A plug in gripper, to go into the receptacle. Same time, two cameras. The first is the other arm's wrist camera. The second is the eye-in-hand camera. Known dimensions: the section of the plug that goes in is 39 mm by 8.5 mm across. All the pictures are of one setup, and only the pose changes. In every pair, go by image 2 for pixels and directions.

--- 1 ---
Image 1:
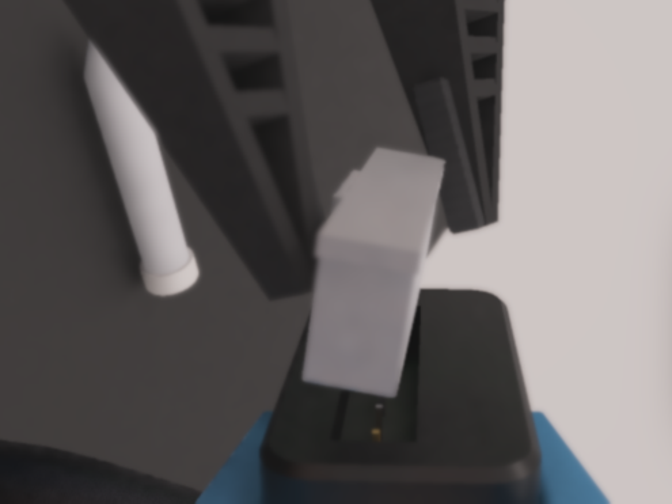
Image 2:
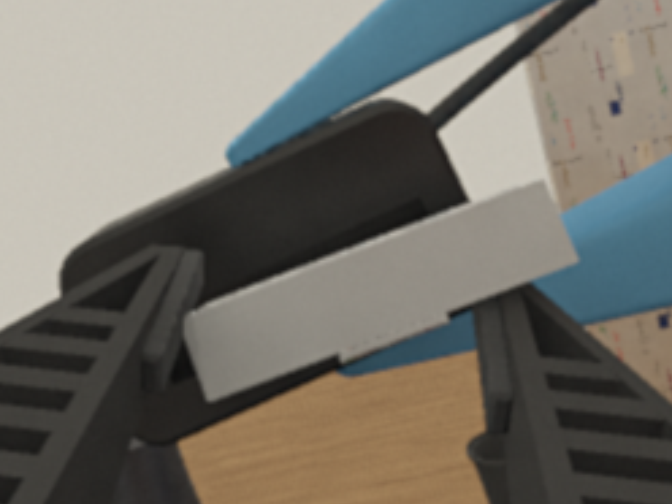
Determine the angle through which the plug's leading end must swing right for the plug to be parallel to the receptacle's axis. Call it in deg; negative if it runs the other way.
-3

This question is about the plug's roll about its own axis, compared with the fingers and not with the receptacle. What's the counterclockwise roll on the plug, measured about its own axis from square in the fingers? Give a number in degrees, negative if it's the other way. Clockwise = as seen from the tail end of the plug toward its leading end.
26

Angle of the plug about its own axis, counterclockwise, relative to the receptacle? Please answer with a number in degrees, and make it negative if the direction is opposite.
-4

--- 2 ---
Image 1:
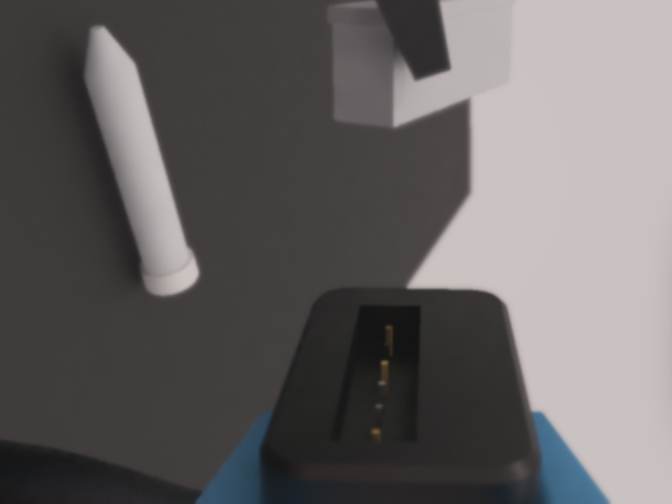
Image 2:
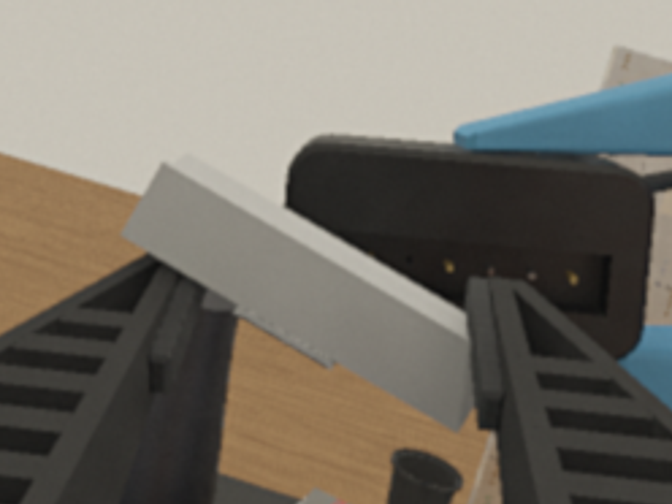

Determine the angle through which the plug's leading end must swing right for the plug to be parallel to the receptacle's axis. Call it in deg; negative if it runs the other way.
3

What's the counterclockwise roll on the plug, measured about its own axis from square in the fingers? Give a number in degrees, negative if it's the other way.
-26

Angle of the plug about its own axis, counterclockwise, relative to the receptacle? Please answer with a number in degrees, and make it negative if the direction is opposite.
-26

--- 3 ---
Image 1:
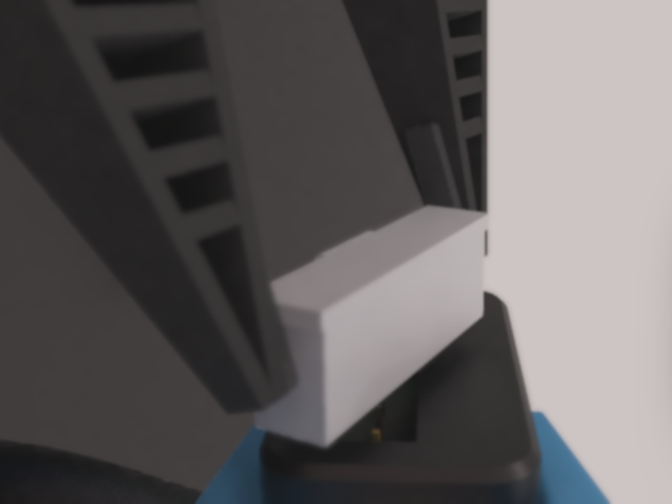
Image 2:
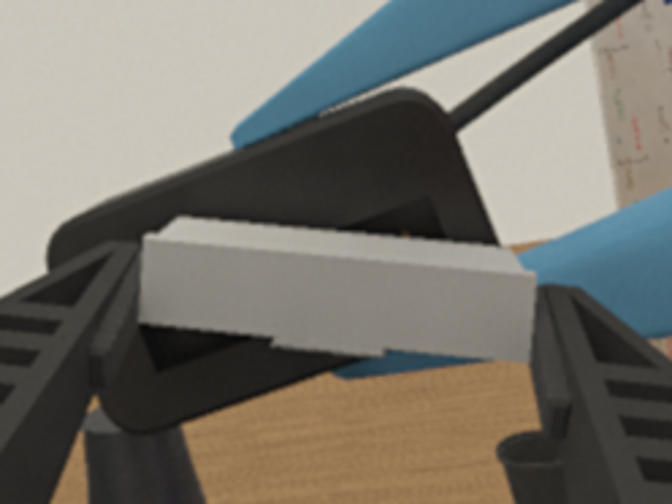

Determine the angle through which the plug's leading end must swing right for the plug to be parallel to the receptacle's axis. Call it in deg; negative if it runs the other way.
0

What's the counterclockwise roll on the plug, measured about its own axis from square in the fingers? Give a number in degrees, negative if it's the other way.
0

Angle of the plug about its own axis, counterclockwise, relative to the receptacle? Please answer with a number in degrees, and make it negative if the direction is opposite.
-26

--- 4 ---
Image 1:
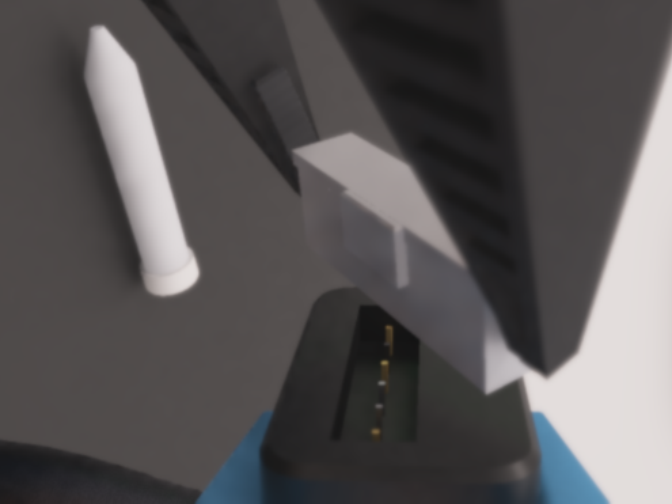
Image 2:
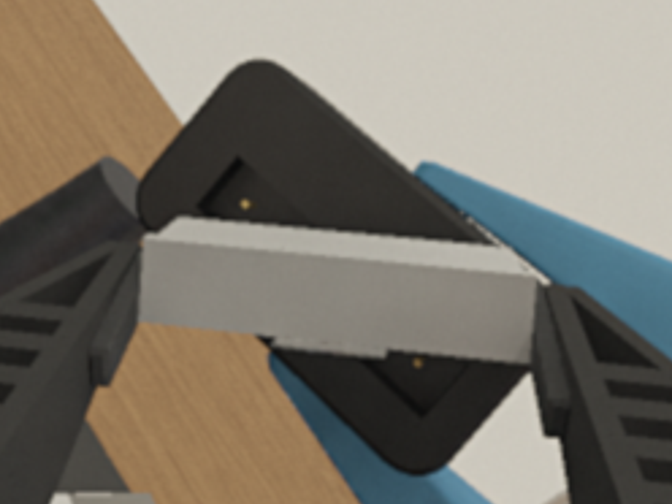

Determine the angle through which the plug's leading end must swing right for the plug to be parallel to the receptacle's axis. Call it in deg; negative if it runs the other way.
8

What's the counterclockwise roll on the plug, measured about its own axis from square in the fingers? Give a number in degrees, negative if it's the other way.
0

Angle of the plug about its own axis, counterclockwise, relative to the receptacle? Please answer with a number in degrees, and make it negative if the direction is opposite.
35
